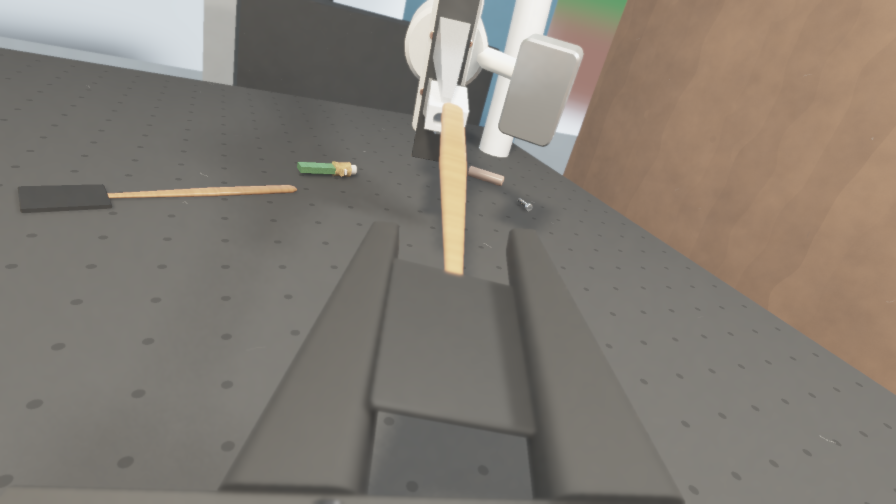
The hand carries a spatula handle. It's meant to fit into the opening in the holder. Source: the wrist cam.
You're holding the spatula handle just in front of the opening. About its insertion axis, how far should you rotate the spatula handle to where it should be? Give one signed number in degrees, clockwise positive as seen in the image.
-5.3°

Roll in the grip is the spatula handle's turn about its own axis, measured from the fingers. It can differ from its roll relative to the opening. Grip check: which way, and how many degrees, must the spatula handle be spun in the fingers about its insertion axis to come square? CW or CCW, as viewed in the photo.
CCW 13.8°

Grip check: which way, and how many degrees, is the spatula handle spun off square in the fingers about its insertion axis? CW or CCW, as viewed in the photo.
CW 13.8°

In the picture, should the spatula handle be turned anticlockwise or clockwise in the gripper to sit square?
anticlockwise

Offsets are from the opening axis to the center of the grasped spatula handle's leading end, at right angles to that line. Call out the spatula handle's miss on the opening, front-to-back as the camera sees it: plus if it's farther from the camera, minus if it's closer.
-8 mm

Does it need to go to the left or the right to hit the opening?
left
